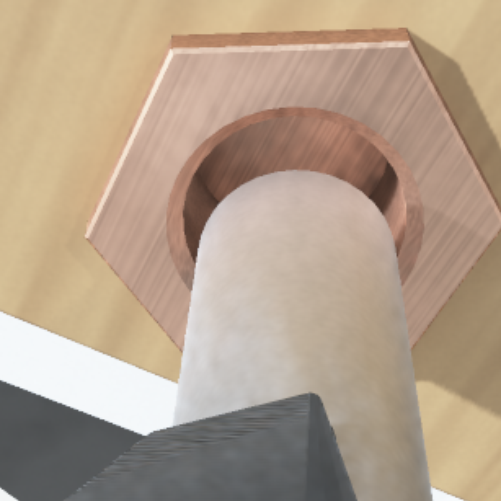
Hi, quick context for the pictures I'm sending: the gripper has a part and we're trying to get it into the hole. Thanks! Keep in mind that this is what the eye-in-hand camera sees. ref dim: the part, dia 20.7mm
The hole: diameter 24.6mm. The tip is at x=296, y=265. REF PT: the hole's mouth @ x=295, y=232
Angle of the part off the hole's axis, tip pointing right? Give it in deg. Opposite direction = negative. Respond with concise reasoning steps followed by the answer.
Tip at x=296, y=265
20 mm back along its center line: x=296, y=372
If it were straight, that would be at x=301, y=382
The difference has a component of 3.8 px left
At about 11.04 px/mm, that's 3.8 / 11.04 = 0.3 mm
Its tail end leans asin(0.3 / 20) = 1° that way, so its tip points right
Final answer: 1
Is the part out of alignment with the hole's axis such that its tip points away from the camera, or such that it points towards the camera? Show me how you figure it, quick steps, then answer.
Tip at x=296, y=265
20 mm back along its center line: x=296, y=372
If it were straight, that would be at x=301, y=382
The difference has a component of 9.9 px towards the camera
At about 8.86 px/mm, that's 9.9 / 8.86 = 1.1 mm
Its tail end leans asin(1.1 / 20) = 3° that way, so its tip points away from the camera
Final answer: Away
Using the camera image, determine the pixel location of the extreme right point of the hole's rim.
x=407, y=228
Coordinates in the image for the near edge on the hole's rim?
x=291, y=123
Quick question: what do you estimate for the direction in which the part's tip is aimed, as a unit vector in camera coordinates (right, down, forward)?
[0.00, -0.65, 0.76]
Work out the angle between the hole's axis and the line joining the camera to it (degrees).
30 degrees
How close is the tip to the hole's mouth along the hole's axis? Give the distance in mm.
6.8 mm
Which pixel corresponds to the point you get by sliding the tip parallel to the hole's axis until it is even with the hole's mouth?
x=295, y=232
